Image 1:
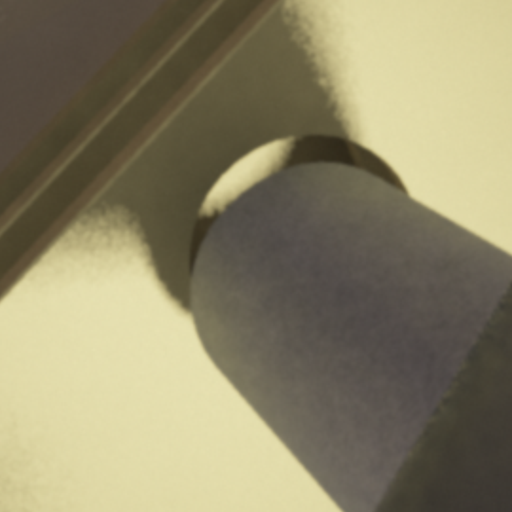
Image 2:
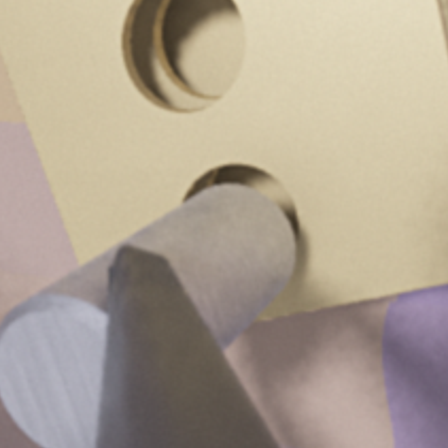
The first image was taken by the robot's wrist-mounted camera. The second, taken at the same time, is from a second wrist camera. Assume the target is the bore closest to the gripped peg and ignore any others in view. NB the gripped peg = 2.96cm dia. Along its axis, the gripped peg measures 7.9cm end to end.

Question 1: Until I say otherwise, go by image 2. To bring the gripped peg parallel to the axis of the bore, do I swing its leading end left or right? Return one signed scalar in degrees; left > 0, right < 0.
4

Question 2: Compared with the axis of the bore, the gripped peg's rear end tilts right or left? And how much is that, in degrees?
4° left

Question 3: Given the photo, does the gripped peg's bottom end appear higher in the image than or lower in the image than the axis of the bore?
lower

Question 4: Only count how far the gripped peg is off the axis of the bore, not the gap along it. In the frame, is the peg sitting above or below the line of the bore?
Below

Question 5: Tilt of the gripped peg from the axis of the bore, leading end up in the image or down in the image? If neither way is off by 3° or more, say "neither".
neither

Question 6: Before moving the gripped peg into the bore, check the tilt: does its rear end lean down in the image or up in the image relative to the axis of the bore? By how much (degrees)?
0°

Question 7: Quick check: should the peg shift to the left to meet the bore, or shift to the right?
It should shift to the left.

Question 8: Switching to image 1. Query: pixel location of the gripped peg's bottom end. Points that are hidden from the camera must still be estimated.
(307, 278)

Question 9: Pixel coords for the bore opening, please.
(307, 248)

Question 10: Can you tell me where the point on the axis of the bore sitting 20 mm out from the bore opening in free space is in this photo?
(355, 297)

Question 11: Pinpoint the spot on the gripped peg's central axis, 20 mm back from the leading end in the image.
(368, 328)

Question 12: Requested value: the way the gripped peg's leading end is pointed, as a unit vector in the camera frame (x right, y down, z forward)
[-0.49, -0.17, 0.86]

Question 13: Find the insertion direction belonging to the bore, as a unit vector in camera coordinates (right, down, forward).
[-0.44, -0.19, 0.88]

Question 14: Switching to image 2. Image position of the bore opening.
(237, 225)

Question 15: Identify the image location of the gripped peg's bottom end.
(235, 246)

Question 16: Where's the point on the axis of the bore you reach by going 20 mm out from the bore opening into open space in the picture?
(211, 250)

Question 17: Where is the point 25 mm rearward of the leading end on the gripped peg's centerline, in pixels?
(194, 280)

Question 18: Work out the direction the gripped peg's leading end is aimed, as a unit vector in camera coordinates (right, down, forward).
[0.47, -0.41, 0.78]

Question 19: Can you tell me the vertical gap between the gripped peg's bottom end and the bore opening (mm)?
11.2

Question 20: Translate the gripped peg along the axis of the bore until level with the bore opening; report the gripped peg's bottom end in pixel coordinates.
(248, 232)

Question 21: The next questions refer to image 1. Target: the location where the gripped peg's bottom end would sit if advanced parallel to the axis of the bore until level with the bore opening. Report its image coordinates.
(282, 252)
